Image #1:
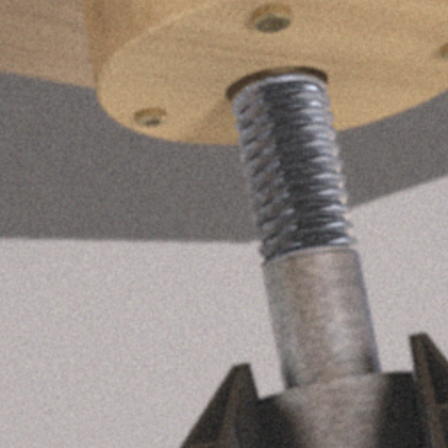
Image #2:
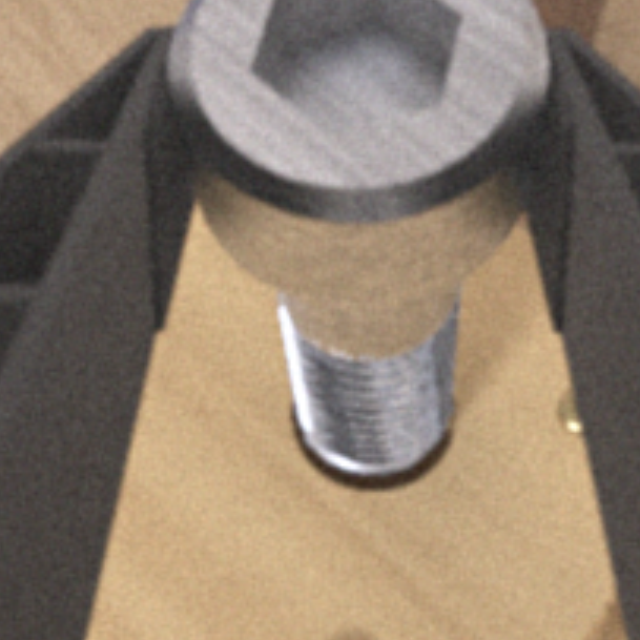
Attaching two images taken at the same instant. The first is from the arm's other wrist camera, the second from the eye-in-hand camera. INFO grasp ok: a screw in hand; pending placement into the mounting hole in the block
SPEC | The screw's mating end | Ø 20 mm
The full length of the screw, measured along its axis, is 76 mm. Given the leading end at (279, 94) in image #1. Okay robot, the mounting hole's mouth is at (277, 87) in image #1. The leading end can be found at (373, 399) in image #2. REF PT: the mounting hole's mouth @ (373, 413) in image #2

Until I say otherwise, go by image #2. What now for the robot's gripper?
Tilt the screw's rear end 5 deg to the far side, pivoting on its leading end. Move the screw 1.4 mm to the near side. Then guide it straight in.

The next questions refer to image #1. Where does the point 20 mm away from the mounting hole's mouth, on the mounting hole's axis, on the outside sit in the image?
(293, 187)

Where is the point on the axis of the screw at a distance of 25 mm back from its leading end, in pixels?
(301, 215)

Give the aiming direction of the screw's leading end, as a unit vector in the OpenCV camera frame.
[-0.18, -0.98, 0.09]

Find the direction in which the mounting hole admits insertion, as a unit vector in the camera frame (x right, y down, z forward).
[-0.17, -0.99, 0.00]

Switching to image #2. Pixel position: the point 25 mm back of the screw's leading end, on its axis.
(369, 314)

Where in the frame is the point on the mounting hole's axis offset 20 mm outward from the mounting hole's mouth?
(375, 333)

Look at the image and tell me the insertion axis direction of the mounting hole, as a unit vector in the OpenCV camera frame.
[-0.01, 0.64, 0.77]

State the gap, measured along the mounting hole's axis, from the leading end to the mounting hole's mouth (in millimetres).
1.0

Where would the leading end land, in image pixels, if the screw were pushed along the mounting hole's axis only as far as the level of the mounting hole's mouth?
(373, 403)

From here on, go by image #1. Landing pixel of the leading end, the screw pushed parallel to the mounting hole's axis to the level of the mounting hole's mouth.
(278, 89)

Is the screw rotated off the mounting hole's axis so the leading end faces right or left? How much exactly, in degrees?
1 deg left
